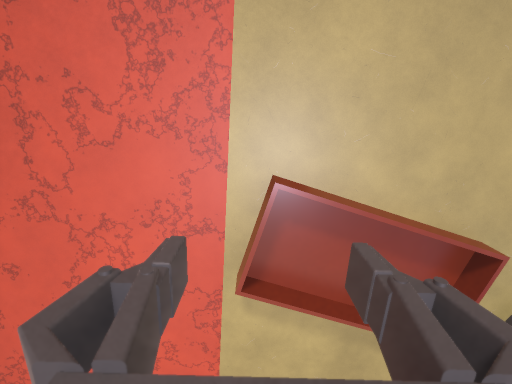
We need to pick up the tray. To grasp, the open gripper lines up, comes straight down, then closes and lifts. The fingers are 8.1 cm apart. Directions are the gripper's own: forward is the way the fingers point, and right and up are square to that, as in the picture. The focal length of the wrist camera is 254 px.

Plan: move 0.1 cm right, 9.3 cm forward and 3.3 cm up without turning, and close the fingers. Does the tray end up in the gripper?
No
